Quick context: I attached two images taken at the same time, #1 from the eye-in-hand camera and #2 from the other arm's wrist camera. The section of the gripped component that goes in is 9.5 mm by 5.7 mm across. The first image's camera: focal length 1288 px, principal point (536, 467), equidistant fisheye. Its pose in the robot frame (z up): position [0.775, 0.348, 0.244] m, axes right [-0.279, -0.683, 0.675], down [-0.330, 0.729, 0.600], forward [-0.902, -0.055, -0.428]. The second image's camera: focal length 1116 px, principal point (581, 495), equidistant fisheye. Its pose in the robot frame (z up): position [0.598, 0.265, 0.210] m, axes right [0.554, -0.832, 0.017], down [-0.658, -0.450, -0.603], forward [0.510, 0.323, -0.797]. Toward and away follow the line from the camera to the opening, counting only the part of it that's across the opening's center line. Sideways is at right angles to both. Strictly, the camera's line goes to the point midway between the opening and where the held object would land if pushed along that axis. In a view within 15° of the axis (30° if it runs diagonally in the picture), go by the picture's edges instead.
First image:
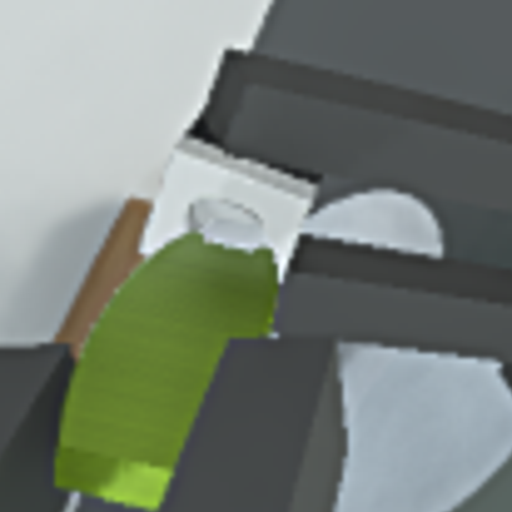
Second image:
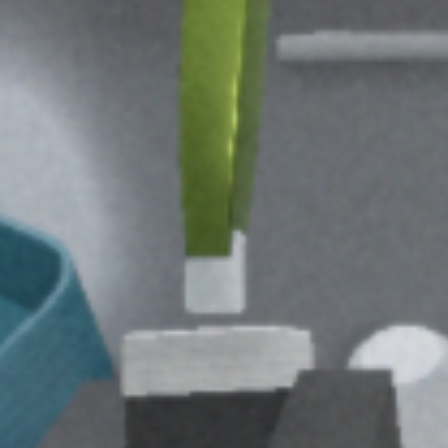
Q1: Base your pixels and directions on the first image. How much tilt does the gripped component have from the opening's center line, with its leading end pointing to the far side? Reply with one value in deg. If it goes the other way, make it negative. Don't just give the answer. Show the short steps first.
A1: If it were straight, the gripped component would be seen about 25° from end-on
It's seen about 23° from end-on
Its rear end leans 25 - 23 = 2° to the near side, so its leading end points to the far side
Answer: 2
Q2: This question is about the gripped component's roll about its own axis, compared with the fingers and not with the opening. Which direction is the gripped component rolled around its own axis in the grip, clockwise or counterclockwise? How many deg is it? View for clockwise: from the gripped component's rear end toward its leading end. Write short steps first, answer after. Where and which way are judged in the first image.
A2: Across its leading end, its midline runs from (203, 233) to (268, 248)
Square in the fingers, that would run from (203, 242) to (269, 239)
So it's rolled about 16° clockwise
Answer: 16 degrees clockwise
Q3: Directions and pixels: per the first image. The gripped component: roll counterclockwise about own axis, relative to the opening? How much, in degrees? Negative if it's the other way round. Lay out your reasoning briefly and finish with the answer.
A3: Across its leading end, its midline runs from (203, 233) to (268, 248)
Matched to the opening, that would run from (204, 228) to (267, 253)
So it's rolled about 9° counterclockwise
Answer: 9
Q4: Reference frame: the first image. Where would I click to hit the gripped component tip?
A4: (236, 240)
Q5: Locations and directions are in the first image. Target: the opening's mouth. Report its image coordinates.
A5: (222, 228)
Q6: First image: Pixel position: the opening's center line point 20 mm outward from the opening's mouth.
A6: (187, 291)
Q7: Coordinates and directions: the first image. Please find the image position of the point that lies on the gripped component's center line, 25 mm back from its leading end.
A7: (196, 316)
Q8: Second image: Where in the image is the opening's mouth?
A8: (221, 332)
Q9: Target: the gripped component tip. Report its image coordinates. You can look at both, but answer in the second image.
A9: (214, 311)
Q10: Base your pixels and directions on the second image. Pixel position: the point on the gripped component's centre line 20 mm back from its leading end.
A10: (220, 128)
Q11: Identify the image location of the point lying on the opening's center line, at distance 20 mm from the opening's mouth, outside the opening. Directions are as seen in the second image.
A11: (219, 151)
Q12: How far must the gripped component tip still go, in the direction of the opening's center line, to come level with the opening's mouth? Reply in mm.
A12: 2.1 mm
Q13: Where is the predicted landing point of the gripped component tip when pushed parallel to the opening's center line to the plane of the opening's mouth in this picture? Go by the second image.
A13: (215, 331)
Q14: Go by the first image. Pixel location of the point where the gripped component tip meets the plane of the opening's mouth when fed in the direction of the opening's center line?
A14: (239, 234)
